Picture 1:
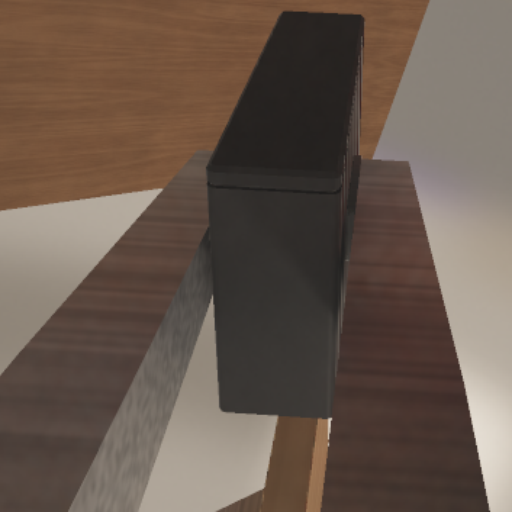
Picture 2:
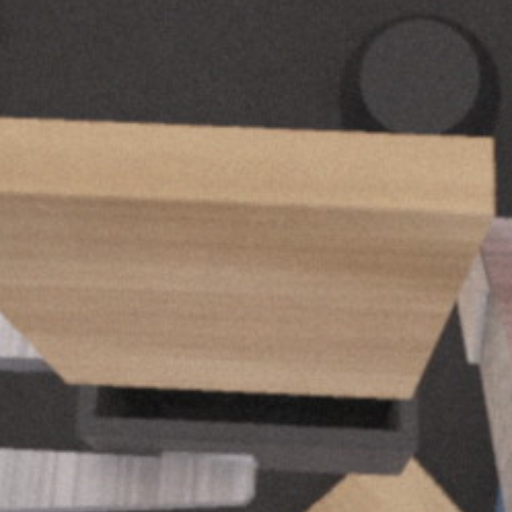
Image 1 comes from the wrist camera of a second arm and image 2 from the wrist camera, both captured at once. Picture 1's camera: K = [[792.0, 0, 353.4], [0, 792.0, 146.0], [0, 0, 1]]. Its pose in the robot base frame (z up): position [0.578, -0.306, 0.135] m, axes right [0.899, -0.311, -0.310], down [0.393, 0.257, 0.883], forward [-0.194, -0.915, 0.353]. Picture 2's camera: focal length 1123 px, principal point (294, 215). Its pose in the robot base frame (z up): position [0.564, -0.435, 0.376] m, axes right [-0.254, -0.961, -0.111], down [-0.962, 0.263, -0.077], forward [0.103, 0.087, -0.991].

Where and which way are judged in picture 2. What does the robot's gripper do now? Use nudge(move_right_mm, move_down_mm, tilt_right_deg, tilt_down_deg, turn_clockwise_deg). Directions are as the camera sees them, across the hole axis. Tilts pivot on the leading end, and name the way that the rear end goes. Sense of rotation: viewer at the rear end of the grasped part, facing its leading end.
nudge(0.0, -0.4, 0, 0, 0)
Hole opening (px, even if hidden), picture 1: (302, 279)
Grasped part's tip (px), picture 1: (299, 407)
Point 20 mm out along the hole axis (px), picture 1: (301, 383)
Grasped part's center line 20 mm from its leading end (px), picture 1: (299, 494)
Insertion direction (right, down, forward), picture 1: [0.03, -0.90, -0.44]
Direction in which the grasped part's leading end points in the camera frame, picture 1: [0.03, -0.90, -0.44]
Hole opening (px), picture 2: (248, 399)
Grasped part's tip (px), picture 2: (239, 368)
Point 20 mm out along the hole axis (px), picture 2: (241, 373)
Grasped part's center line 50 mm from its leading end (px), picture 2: (211, 256)
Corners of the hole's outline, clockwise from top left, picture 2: (99, 369), (400, 383), (400, 430), (94, 416)
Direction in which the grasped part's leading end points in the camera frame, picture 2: [0.01, 0.35, 0.94]
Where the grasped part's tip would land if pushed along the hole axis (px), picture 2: (248, 402)
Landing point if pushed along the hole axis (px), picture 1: (299, 279)
